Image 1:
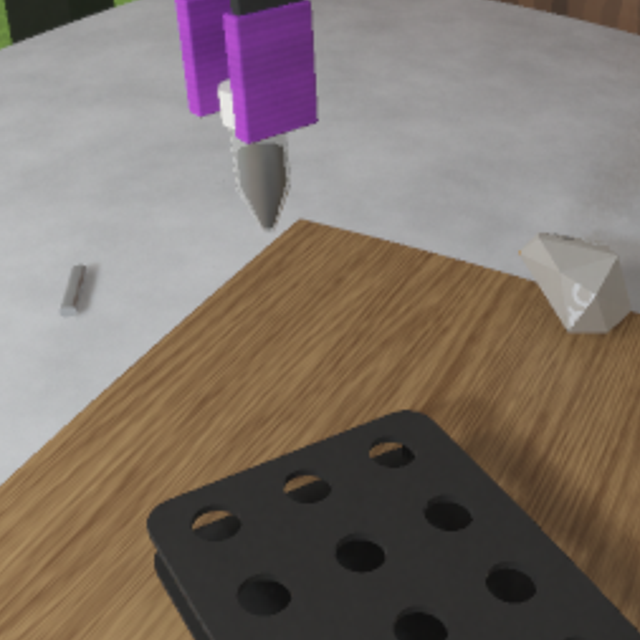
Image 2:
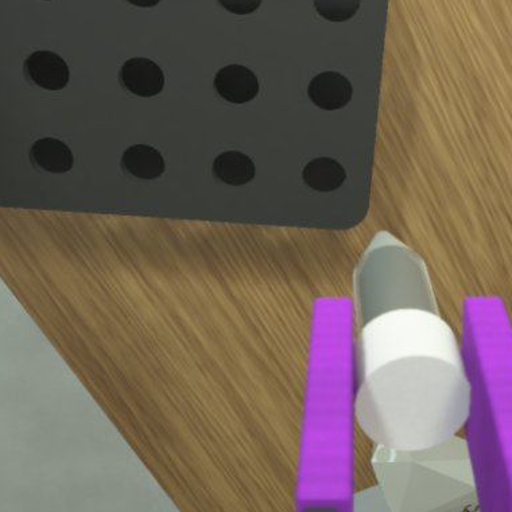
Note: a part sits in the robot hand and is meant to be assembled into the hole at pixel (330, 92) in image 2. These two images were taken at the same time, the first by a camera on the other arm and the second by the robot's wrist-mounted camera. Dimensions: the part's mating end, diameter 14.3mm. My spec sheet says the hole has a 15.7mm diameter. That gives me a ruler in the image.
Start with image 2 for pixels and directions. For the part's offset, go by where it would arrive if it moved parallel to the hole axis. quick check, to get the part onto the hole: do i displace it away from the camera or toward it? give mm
away from the camera, 1.7 mm
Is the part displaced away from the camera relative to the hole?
No
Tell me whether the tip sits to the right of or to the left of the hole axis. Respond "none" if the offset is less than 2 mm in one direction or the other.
Right
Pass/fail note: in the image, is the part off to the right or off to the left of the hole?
Off to the right
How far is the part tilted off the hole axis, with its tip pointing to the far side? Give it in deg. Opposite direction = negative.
1
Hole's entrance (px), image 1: (307, 485)
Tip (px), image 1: (268, 229)
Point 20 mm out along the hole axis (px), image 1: (307, 438)
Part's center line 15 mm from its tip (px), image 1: (263, 178)
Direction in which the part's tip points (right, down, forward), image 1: [0.12, 0.76, 0.64]
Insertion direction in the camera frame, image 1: [0.08, 0.73, 0.68]
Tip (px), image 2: (382, 238)
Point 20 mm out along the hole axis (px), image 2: (327, 116)
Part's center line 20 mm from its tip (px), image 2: (395, 303)
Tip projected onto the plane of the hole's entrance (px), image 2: (371, 88)
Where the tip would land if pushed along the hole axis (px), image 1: (279, 462)
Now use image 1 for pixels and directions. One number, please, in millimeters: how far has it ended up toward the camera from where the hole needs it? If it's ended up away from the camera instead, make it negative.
-11.3 mm
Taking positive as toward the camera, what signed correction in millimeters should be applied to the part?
+11.3 mm
